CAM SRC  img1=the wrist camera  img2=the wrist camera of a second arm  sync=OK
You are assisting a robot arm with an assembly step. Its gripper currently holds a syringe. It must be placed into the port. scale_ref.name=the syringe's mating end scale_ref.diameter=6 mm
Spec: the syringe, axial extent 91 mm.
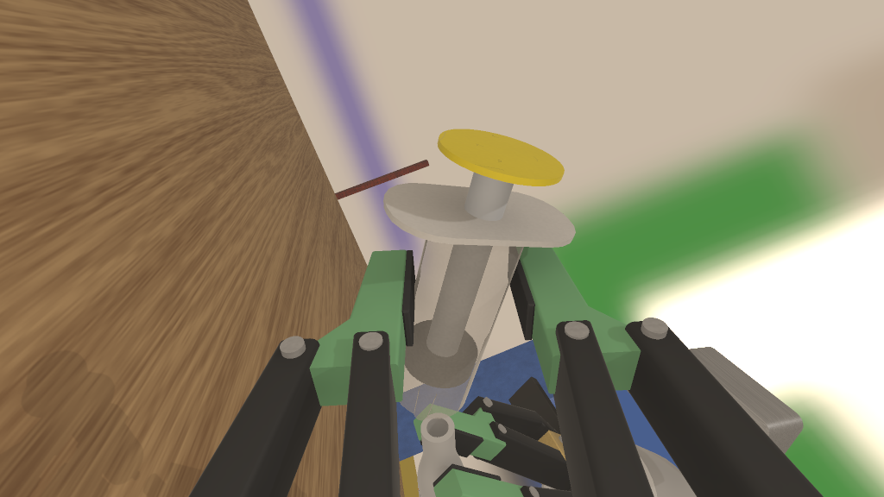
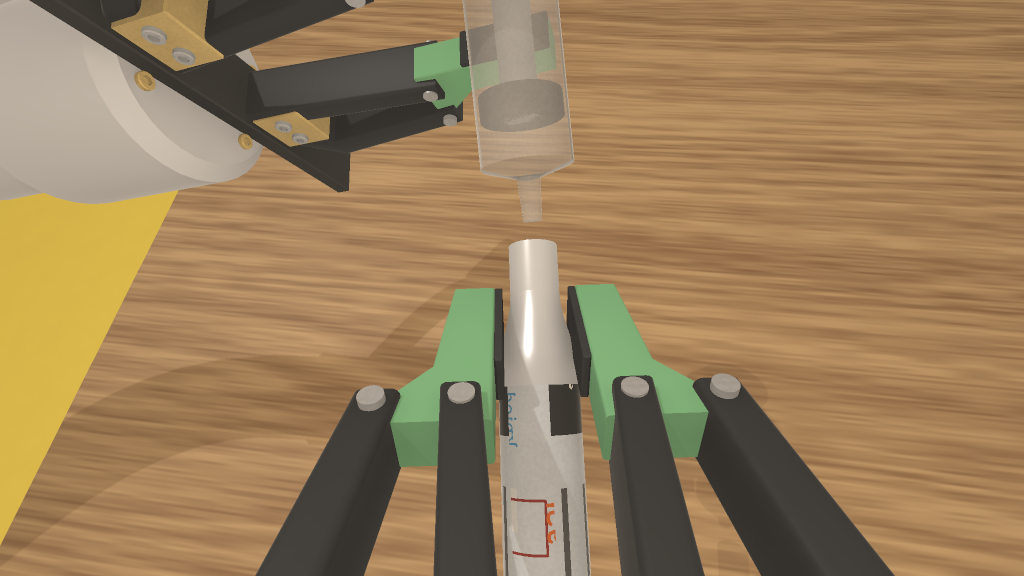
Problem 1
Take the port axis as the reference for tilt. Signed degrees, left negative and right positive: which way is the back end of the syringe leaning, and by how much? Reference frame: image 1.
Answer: +15.2°
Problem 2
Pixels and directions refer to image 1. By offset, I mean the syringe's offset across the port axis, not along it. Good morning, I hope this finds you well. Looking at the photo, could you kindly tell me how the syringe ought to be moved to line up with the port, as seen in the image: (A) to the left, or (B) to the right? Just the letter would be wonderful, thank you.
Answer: B
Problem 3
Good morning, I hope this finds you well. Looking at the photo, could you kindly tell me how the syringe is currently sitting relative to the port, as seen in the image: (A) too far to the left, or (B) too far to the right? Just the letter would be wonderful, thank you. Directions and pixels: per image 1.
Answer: A
